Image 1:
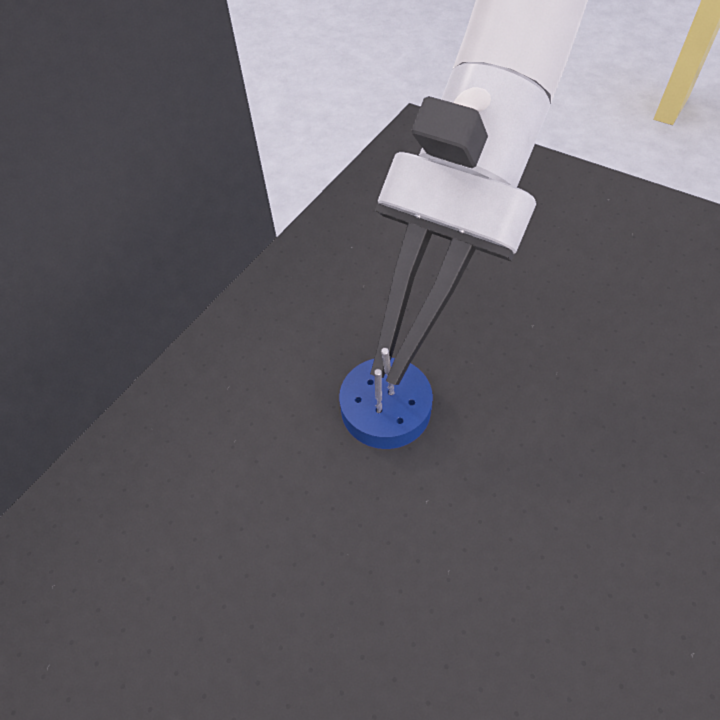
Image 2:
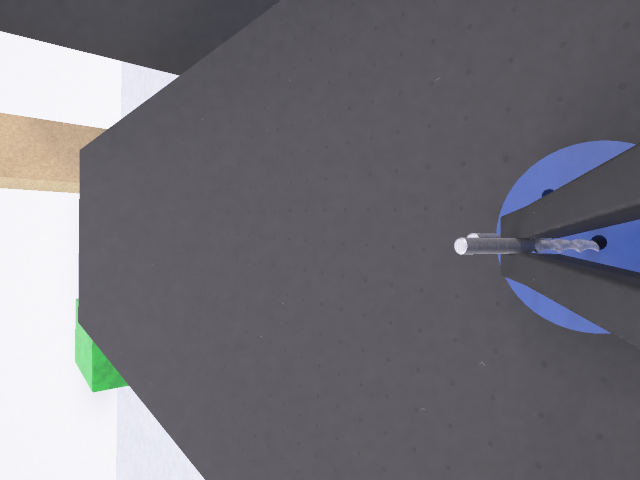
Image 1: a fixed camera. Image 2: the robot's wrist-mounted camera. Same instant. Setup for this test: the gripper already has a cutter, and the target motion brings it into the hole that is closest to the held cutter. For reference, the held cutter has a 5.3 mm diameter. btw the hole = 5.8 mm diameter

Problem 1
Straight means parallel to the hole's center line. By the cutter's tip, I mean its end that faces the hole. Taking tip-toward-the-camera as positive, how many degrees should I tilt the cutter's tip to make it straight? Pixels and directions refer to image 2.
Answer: -8 degrees
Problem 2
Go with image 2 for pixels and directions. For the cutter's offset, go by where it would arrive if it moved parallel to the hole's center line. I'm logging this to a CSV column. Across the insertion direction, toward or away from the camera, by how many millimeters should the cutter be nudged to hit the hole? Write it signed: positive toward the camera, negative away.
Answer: 1.1
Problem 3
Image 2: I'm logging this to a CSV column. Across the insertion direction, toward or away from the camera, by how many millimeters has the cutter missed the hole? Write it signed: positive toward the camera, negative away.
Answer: -1.1
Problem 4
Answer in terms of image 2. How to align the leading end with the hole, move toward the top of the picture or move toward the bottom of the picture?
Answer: up
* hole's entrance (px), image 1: (390, 392)
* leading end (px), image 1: (391, 393)
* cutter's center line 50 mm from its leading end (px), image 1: (387, 366)
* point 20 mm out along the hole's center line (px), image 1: (390, 379)
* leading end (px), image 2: (594, 245)
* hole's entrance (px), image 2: (598, 242)
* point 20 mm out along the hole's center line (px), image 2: (577, 242)
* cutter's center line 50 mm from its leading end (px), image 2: (513, 245)
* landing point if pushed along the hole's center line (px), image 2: (595, 245)
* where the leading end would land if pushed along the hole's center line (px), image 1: (391, 393)
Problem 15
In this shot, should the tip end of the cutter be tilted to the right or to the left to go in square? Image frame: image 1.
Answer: It should be tilted to the left.
